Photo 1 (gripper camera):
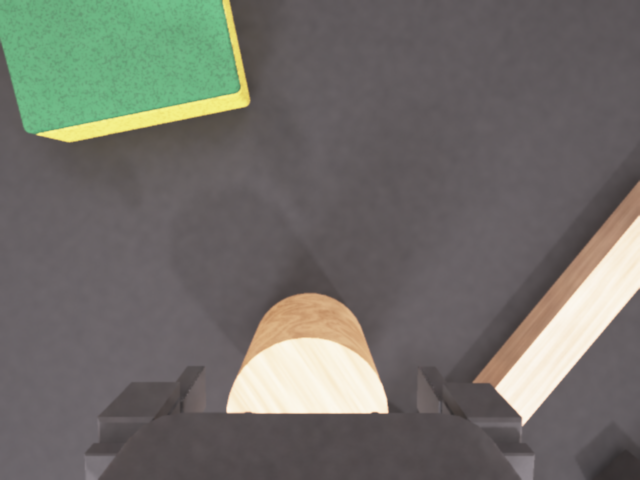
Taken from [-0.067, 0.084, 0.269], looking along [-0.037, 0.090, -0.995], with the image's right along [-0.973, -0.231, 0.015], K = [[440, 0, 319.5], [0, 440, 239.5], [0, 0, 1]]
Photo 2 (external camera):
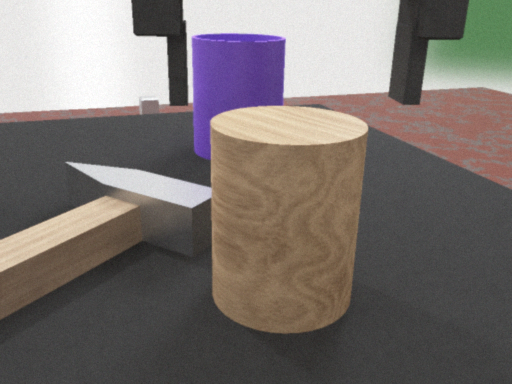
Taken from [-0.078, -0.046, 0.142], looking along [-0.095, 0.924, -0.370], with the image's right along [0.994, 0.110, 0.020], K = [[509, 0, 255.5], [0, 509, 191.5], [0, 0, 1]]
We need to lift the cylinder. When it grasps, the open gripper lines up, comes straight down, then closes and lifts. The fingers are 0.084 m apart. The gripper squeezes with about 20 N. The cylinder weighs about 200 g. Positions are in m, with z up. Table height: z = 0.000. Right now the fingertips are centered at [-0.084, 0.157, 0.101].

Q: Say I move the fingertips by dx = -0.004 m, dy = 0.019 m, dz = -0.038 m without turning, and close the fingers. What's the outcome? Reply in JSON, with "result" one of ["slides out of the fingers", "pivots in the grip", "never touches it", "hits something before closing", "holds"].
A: {"result": "holds"}

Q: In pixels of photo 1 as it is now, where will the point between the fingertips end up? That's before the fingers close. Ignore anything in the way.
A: [310, 392]

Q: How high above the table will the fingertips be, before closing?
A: 0.063 m

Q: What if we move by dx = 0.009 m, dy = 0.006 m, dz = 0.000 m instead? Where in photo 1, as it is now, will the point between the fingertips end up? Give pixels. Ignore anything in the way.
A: [285, 395]

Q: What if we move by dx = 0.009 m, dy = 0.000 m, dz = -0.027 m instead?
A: [293, 357]
